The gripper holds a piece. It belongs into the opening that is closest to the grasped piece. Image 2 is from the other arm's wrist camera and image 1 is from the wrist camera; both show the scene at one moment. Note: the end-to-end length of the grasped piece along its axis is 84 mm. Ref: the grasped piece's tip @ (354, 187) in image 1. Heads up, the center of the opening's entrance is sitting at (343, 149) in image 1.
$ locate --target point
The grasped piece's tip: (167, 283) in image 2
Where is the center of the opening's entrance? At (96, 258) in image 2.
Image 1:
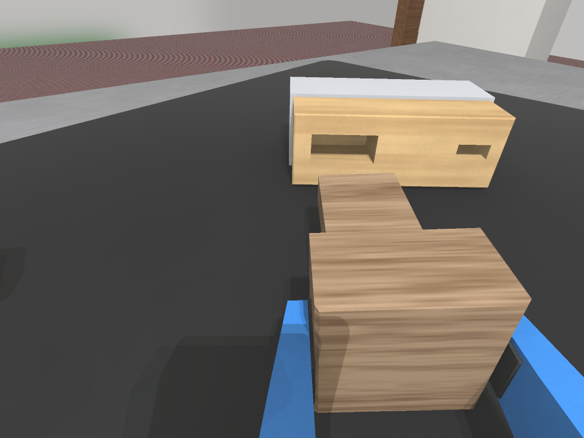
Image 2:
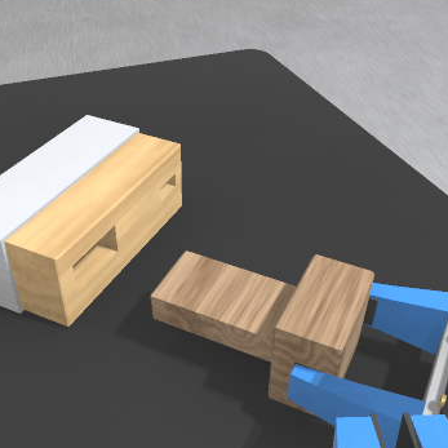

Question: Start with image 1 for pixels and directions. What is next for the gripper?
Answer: Roll the piece 3 degrees clockwise, as seen from its tail end. Then guide it straight in.
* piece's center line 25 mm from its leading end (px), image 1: (364, 221)
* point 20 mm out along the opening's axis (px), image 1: (348, 167)
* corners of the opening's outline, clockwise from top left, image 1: (311, 134), (378, 135), (373, 164), (310, 163)
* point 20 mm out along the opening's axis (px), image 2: (133, 271)
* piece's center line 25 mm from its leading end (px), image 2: (218, 300)
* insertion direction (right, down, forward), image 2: [-0.90, -0.30, 0.32]
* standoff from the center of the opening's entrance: 37.8 mm
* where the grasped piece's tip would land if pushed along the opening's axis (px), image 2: (96, 258)
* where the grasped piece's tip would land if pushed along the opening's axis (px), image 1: (343, 149)
